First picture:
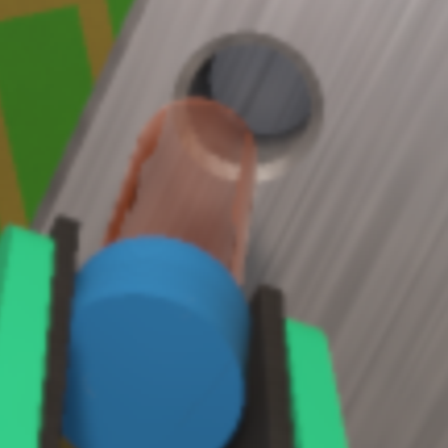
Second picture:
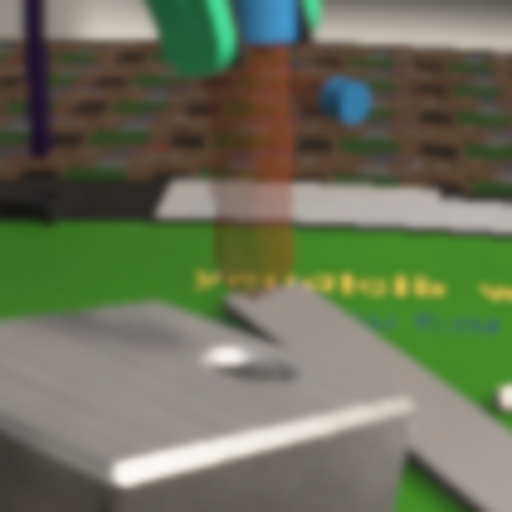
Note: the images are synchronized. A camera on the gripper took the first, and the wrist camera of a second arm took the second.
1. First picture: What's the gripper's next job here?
Swing the held object's rear end 3 degrees left and 10 degrees up in the image, pivoting on its tip. Shift the held object 3.9 mm right and 2.0 mm up in the image. Then push it straight in.
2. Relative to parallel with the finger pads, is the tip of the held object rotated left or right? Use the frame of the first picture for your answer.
right
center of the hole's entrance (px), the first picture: [246, 107]
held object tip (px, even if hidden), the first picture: [200, 139]
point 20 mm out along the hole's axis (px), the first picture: [227, 136]
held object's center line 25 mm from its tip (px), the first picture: [178, 230]
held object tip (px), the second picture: [254, 297]
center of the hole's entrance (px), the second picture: [249, 365]
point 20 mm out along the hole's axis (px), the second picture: [268, 254]
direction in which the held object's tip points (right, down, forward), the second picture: [0.03, 0.92, 0.38]
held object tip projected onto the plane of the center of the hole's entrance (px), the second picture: [244, 358]
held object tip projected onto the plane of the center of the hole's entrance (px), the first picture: [213, 123]
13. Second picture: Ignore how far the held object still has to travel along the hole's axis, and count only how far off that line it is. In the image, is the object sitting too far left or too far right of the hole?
Left
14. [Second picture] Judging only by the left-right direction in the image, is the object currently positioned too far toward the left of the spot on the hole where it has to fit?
Yes
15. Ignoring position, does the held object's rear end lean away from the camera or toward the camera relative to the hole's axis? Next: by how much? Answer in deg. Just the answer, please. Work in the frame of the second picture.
0 degrees
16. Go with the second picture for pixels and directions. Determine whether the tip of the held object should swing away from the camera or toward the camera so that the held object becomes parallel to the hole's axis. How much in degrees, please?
0 degrees
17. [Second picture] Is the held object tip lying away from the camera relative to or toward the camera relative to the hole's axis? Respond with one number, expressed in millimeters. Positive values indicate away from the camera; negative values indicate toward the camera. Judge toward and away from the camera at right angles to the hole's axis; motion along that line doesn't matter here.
4.2
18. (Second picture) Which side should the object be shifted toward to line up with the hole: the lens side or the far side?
the lens side
